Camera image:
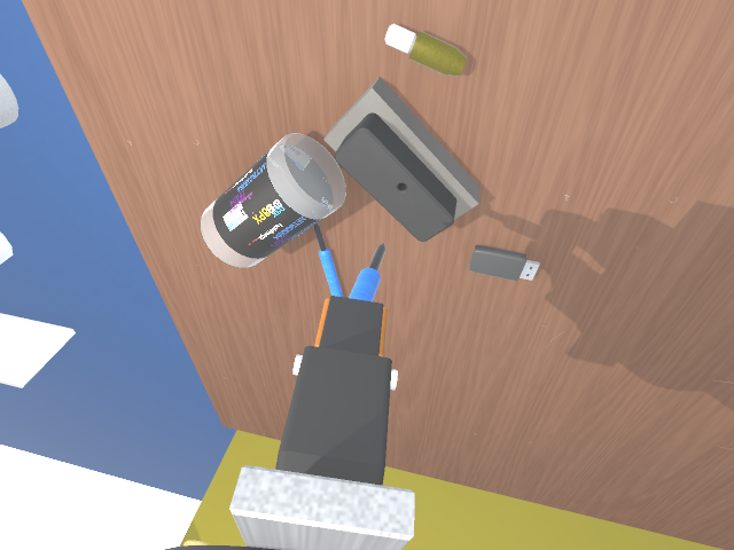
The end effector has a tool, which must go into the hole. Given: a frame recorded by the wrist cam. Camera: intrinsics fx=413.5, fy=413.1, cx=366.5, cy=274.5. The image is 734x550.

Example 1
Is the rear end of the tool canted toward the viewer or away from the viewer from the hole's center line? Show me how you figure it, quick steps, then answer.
If it were straight, the tool would be seen about 39° from end-on
It's seen about 30° from end-on
Its rear end leans 39 - 30 = 9° toward the viewer, so its tip points away from the viewer
Final answer: Toward

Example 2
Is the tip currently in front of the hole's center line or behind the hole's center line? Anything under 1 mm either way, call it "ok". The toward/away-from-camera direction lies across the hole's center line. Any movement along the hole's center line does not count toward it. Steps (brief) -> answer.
Tip at (383, 243), hole at (402, 187)
Gap along the axis ≈ 43.5 mm
Pushed straight in, it lands at (400, 193)
Its miss has a component of 5.6 px away from the viewer
Scale that way ≈ 1.67 px/mm
Offset = 5.6 / 1.67 = 3.4 mm
Final answer: Behind

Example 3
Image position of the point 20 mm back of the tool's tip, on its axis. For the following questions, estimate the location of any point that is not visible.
(374, 266)

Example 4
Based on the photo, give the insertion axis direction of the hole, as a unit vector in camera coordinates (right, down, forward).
[0.23, -0.66, 0.72]

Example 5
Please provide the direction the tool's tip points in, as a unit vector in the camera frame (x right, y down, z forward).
[0.22, -0.53, 0.82]

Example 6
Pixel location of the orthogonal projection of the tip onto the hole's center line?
(384, 237)
